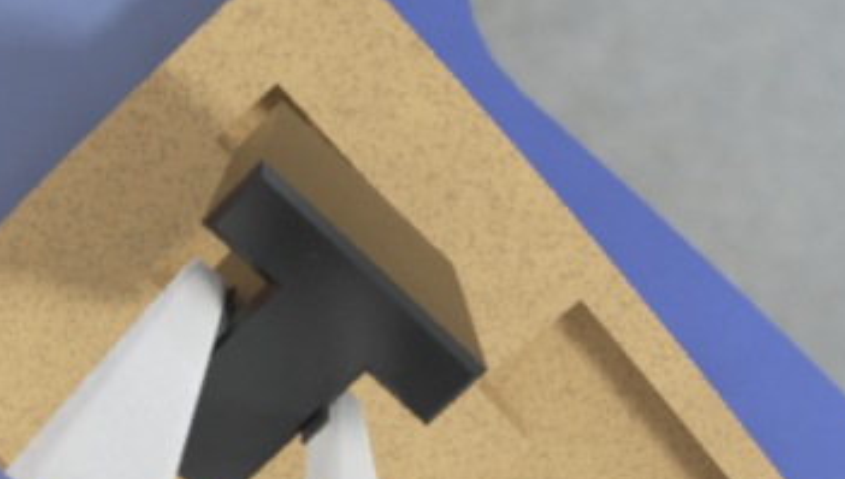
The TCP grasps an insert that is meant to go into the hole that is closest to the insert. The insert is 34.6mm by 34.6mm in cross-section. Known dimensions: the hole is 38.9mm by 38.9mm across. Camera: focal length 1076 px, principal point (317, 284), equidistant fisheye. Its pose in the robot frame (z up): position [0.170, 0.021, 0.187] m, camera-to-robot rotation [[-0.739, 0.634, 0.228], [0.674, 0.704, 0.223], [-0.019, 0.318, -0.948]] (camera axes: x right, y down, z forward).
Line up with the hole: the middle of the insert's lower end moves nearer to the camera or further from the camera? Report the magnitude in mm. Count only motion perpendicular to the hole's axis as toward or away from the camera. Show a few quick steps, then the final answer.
Leading end at (287, 263), hole at (271, 246)
Gap along the axis ≈ 20.5 mm
Pushed straight in, it lands at (292, 226)
Its miss has a component of 23.2 px nearer to the camera
Scale that way ≈ 5.78 px/mm
Offset = 23.2 / 5.78 = 4.0 mm
Answer: 4.0 mm further
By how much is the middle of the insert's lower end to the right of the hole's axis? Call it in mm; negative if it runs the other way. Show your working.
Leading end at (287, 263), hole at (271, 246)
Gap along the axis ≈ 20.5 mm
Pushed straight in, it lands at (292, 226)
Its miss has a component of 17.8 px to the right
Scale that way ≈ 6.02 px/mm
Offset = 17.8 / 6.02 = 3.0 mm
Answer: +3.0
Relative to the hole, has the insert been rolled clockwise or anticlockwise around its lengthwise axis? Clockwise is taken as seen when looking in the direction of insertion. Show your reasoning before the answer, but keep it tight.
Across its leading end, its midline runs from (206, 190) to (364, 334)
Matched to the hole, that would run from (211, 185) to (359, 339)
So it's rolled about 4° anticlockwise
Answer: Anticlockwise
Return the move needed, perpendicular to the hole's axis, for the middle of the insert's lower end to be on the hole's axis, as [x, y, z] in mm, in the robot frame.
[5.0, 0.1, 0.0]
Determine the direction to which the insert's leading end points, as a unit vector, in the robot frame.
[0.00, 0.00, -1.00]
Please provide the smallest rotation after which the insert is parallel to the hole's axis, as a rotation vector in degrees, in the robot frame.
[0, 0, 0]
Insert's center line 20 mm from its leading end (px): (280, 310)
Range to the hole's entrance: 17.9 cm
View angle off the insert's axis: 18°
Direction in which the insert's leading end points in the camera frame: [0.02, -0.32, 0.95]
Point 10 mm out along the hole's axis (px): (267, 264)
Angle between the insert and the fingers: 0°
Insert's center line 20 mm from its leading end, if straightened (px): (280, 310)
